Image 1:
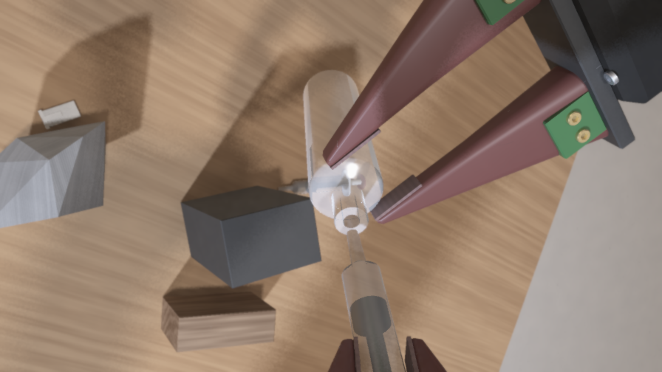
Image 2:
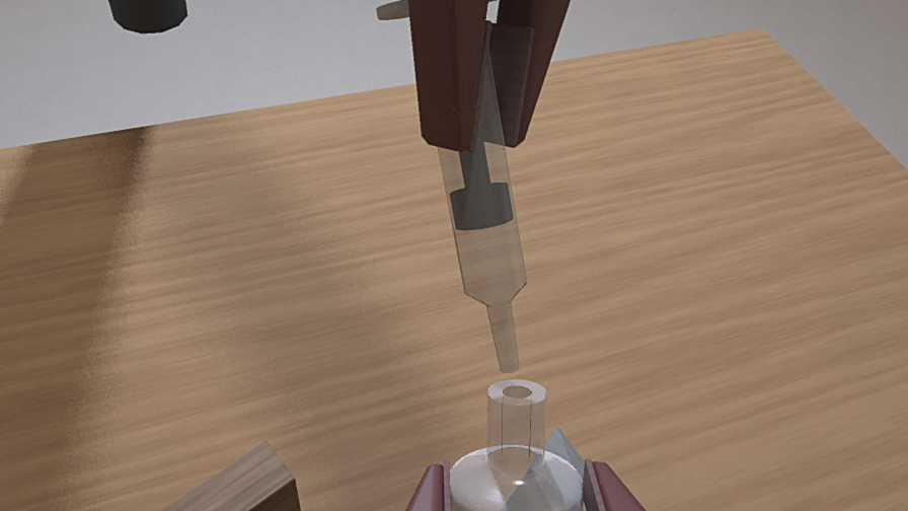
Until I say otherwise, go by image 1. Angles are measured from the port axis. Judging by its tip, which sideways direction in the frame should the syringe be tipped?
Right
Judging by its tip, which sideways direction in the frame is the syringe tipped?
Left
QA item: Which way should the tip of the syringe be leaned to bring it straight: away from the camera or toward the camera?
The tip should be leaned 10.5° away from the camera.
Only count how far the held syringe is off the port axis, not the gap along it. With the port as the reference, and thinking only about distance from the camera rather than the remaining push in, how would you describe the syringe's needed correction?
Closer to the camera
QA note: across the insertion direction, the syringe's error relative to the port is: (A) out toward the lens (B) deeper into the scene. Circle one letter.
B
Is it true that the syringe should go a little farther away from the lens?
No
